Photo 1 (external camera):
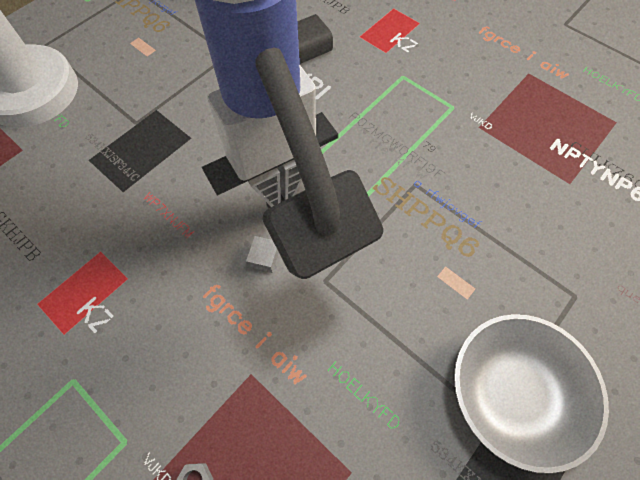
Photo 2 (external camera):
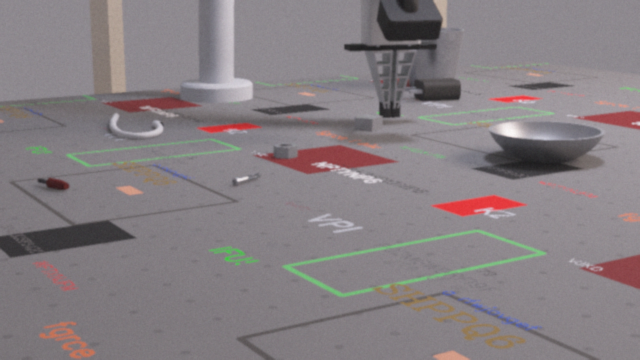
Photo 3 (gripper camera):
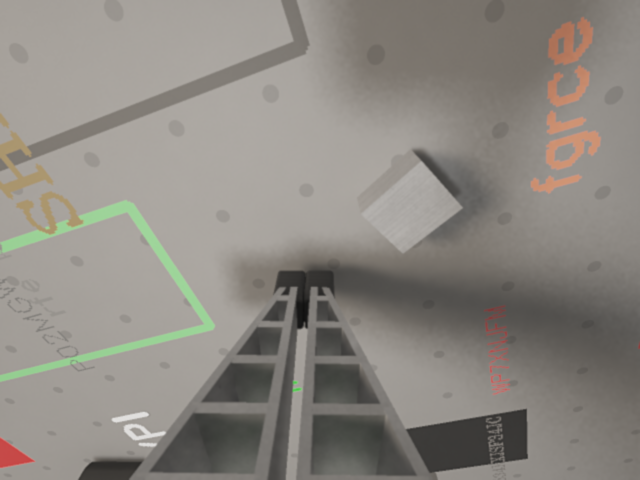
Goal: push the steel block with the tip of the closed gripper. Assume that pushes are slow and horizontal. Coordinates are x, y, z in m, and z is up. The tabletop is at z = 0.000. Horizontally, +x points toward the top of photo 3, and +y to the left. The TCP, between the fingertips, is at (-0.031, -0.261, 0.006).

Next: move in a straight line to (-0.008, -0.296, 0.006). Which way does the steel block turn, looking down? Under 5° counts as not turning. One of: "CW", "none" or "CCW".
CCW

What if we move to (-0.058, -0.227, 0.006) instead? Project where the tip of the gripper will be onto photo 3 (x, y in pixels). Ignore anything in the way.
(224, 335)

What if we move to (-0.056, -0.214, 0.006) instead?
(192, 332)

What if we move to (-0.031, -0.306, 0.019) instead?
(439, 308)

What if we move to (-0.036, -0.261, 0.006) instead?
(306, 295)
